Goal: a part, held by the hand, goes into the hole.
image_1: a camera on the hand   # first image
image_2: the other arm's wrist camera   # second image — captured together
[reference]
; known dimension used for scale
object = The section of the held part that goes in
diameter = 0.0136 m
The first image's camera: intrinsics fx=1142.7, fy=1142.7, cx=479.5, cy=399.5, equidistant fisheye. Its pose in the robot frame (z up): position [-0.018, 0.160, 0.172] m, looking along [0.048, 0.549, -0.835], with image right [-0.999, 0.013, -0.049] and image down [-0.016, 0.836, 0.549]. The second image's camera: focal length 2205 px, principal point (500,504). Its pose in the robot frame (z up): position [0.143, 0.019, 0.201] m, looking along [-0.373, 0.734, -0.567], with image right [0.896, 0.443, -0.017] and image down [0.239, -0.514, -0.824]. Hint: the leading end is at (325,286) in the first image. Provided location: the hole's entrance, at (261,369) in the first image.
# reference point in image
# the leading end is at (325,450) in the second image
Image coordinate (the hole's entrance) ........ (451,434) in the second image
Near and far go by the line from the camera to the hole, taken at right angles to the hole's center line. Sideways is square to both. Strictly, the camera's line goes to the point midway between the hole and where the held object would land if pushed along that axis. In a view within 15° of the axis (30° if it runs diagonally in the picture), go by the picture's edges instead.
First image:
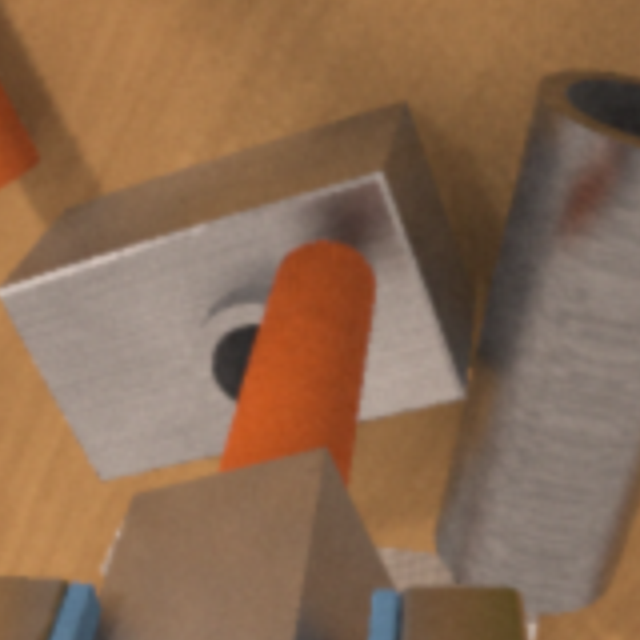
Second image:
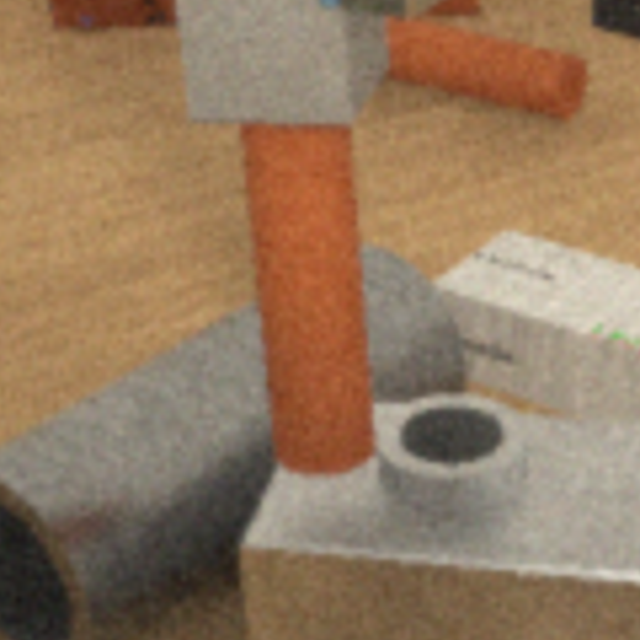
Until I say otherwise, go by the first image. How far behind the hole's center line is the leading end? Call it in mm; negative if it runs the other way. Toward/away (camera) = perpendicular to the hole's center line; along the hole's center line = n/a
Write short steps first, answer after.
The first image: leading end at (325,286), hole at (261,369)
The second image: leading end at (325,450), hole at (451,434)
Let g be the gap along the axis, d the offset away from the first image's camera, and s the offset to the right in the first image
s ≈ 4.3 mm
In the first image it looks -13.3 mm out along the axis: 0.57 g + 0.82 d - 0.02 s = -13.3
In the second image it looks -1.6 mm out along the axis: 0.84 g + 0.33 d + 0.43 s = -1.6
Solving: g = 3.1 mm, d = -18.2 mm
Answer: -18.2

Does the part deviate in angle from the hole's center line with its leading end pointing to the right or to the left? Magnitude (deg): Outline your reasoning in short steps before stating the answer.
Leading end at (325,286)
50 mm back along its center line: (269,547)
If it were straight, that would be at (242,530)
The difference has a component of 31.7 px to the right
At about 10.38 px/mm, that's 31.7 / 10.38 = 3.1 mm
Its rear end leans asin(3.1 / 50) = 4° that way, so its leading end points to the left
Answer: 4° left
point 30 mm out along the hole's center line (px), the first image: (210,499)
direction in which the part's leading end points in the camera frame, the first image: [0.00, -0.58, 0.81]
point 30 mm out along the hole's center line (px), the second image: (445,239)
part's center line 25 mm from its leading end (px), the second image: (309,279)
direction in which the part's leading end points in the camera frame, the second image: [0.04, 0.86, 0.52]
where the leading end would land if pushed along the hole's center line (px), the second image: (327,470)
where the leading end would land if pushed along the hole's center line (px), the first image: (329,275)

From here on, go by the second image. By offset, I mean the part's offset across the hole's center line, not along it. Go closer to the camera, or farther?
Farther.

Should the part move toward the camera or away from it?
away

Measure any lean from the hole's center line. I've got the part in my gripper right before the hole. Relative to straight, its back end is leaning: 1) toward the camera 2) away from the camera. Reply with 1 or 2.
2

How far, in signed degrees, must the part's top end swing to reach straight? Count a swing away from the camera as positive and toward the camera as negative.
-3°

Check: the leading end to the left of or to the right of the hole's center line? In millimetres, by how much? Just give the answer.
17.2 mm left

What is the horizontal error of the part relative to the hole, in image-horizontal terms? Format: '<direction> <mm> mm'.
left 17.2 mm
